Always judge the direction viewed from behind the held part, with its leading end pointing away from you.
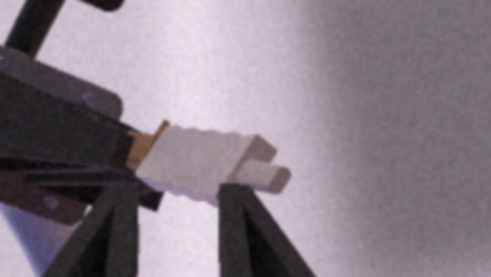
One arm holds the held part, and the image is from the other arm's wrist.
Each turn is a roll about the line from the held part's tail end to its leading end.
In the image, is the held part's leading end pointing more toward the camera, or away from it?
toward
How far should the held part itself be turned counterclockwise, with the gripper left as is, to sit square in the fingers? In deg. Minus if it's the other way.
-14
